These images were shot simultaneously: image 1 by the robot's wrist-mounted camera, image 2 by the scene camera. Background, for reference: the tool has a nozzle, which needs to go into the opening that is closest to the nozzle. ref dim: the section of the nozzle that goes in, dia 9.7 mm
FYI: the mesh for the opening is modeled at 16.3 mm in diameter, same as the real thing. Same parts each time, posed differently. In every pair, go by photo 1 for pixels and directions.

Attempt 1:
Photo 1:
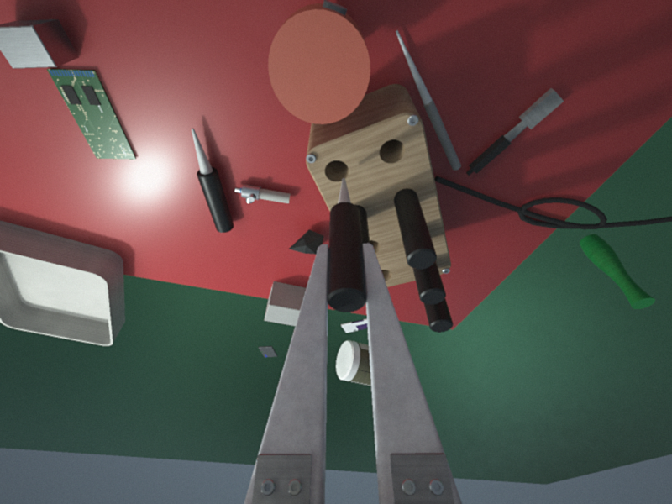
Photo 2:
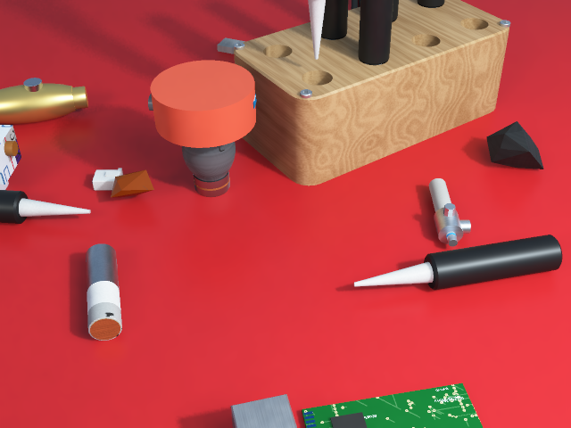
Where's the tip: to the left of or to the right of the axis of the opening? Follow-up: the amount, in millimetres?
5 mm right

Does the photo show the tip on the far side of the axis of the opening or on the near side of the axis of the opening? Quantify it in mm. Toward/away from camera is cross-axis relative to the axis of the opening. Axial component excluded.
1 mm to the far side

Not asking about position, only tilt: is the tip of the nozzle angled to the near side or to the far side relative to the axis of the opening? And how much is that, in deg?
0°

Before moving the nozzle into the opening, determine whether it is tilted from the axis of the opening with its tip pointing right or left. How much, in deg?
0°
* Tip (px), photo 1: (343, 179)

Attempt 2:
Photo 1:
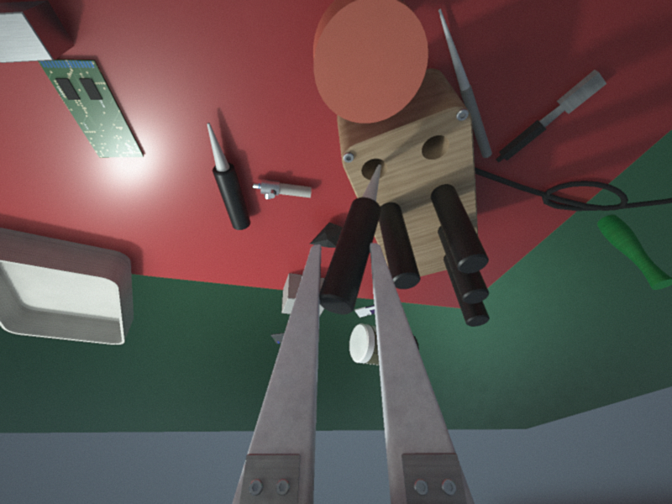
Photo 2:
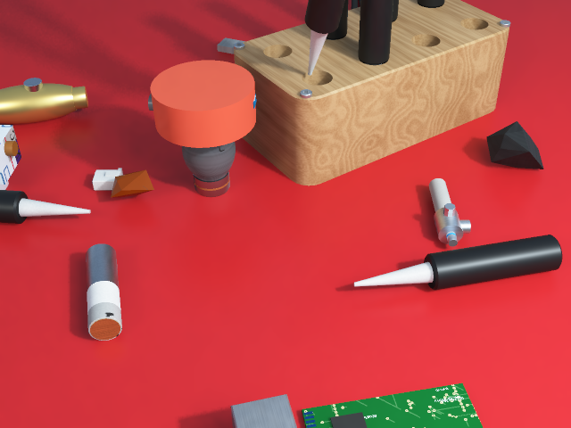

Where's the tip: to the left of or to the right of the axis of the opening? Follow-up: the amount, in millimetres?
4 mm right

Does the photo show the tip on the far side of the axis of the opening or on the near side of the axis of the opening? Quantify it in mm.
2 mm to the near side

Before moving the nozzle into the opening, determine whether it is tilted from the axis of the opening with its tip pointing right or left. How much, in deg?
20° right
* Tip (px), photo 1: (379, 166)
